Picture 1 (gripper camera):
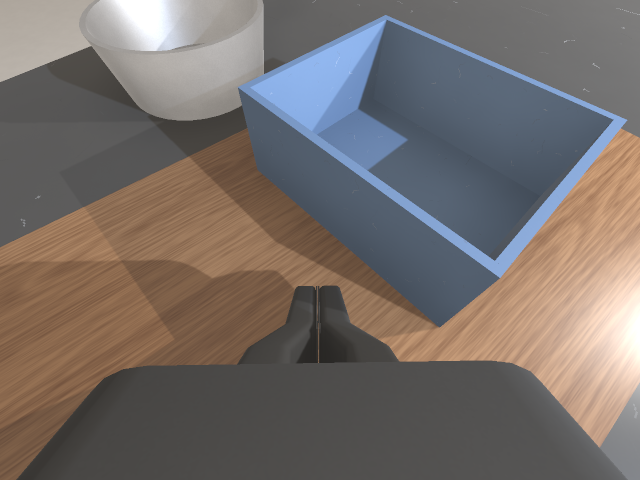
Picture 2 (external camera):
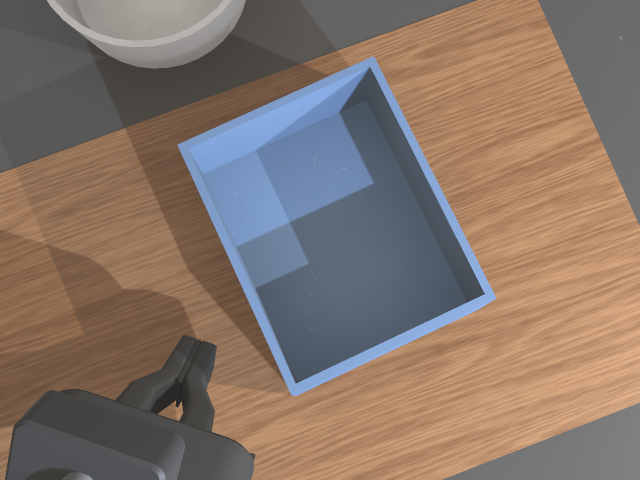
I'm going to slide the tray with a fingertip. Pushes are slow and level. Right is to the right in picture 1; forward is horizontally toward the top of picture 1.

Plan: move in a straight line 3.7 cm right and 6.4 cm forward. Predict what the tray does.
It slides along with almost no turn.

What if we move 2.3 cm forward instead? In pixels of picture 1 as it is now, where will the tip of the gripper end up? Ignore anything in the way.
(318, 258)

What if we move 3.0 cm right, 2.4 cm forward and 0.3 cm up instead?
(385, 254)

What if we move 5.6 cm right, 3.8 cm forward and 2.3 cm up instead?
(451, 202)
